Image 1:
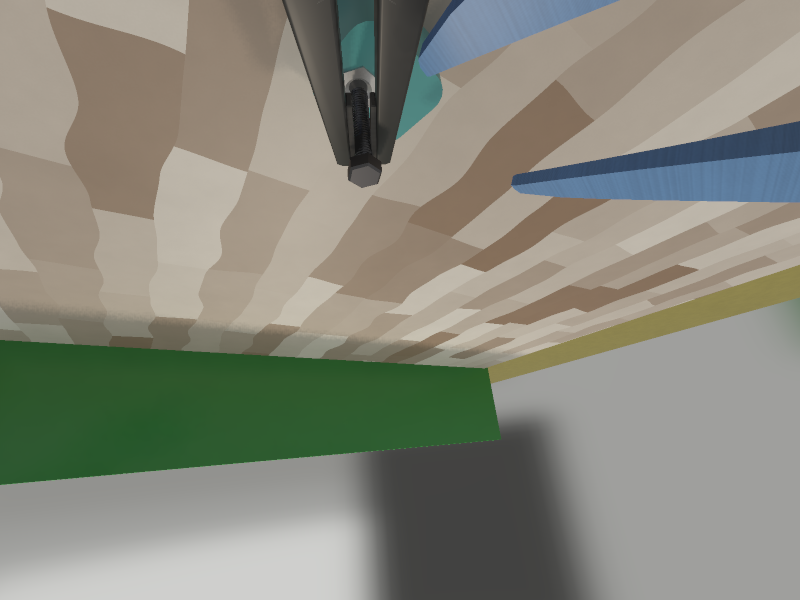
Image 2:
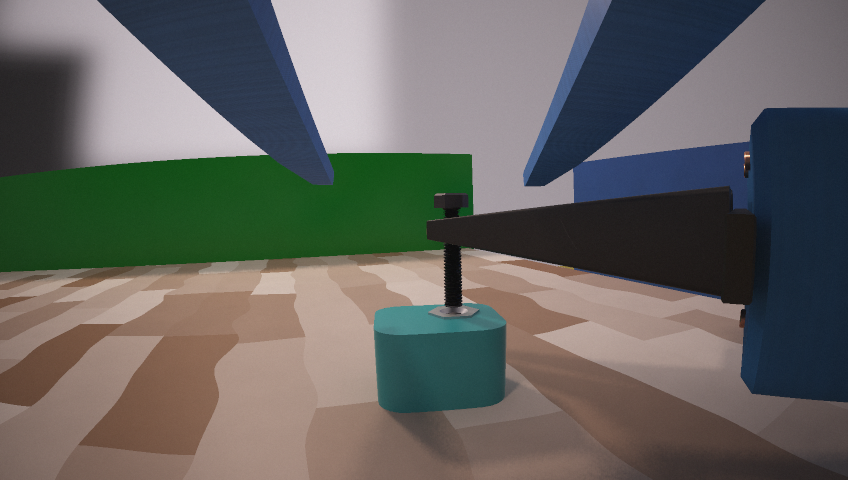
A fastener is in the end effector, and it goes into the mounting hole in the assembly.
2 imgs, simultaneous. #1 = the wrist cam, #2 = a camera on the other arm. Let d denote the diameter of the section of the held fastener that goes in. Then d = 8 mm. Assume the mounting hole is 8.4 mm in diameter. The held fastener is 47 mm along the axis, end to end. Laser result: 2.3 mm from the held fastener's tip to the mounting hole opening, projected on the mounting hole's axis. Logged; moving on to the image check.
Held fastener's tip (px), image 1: (359, 94)
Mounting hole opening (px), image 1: (358, 90)
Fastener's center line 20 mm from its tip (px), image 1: (361, 127)
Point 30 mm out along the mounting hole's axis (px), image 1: (362, 140)
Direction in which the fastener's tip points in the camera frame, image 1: [-0.09, -0.92, 0.39]
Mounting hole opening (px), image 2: (453, 310)
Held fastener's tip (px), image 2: (453, 305)
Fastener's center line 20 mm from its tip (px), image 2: (452, 259)
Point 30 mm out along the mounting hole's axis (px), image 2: (452, 240)
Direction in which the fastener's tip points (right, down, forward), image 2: [0.03, 1.00, 0.08]
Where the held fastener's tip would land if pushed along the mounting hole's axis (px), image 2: (453, 310)
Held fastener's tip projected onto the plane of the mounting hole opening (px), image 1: (358, 91)

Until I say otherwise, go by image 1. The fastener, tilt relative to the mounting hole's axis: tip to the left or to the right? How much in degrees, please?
0°

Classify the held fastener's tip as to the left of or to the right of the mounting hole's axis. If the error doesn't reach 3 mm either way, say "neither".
neither
